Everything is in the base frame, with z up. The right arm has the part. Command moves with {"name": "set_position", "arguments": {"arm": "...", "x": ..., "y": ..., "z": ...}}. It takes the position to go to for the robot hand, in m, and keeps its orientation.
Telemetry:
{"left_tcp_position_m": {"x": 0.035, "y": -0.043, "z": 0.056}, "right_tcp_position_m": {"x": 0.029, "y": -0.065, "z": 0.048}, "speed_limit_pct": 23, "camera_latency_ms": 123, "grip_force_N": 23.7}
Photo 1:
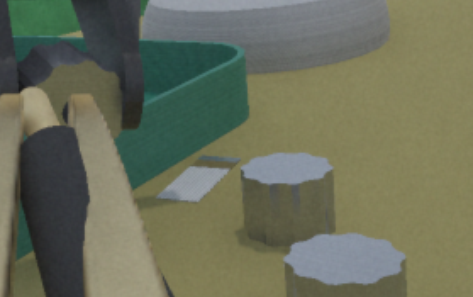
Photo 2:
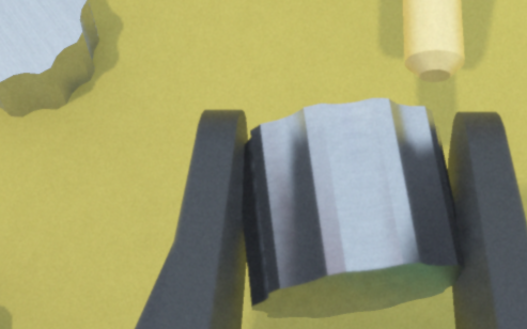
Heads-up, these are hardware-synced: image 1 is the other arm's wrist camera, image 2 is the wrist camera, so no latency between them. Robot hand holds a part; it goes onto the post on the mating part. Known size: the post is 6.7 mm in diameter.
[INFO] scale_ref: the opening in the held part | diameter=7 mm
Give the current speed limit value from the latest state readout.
23%
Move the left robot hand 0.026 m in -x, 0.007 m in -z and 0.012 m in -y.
{"name": "set_position", "arguments": {"arm": "left", "x": 0.009, "y": -0.055, "z": 0.049}}
